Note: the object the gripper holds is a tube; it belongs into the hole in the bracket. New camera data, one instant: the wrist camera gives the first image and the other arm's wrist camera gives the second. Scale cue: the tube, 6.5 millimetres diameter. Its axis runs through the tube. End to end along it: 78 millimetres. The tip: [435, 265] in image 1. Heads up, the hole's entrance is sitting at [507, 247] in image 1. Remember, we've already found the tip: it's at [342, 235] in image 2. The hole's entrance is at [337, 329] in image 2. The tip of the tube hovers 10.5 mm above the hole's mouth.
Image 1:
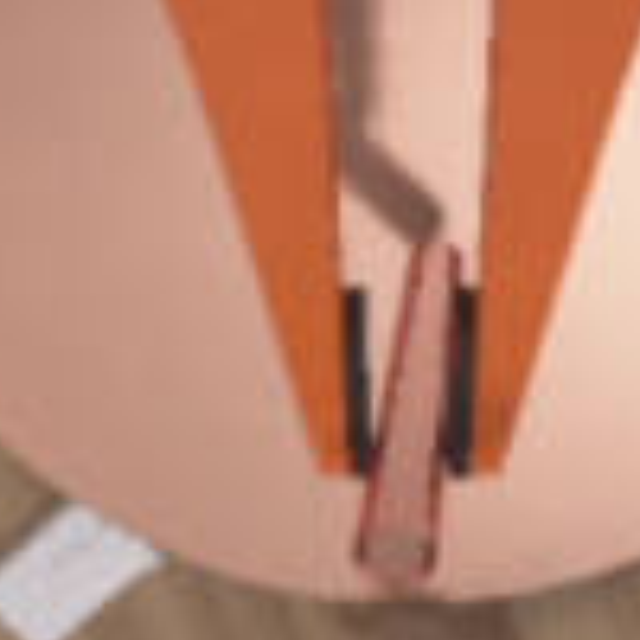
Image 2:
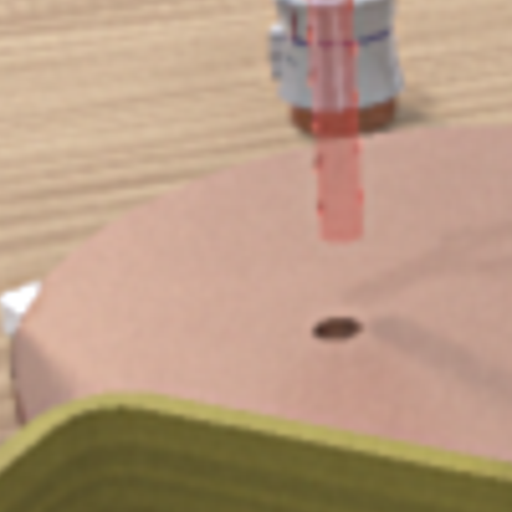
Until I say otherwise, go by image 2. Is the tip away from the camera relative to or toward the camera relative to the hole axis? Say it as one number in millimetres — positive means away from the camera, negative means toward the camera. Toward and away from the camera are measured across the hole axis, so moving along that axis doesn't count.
8.2
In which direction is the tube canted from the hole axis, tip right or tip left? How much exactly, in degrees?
0°
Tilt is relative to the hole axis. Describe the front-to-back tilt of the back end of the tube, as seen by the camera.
Leaning away from the camera
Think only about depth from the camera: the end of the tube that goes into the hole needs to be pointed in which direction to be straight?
Away from the camera
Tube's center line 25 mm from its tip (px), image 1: [425, 335]
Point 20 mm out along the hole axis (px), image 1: [515, 298]
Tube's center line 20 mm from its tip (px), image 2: [334, 103]
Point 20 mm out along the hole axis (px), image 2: [328, 198]
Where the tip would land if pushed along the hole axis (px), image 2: [346, 301]
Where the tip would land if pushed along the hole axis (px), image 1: [434, 239]
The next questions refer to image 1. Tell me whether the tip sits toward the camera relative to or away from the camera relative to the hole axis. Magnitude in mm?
1.7 mm toward
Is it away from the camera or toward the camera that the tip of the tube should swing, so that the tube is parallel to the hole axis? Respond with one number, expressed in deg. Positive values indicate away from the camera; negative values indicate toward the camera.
0
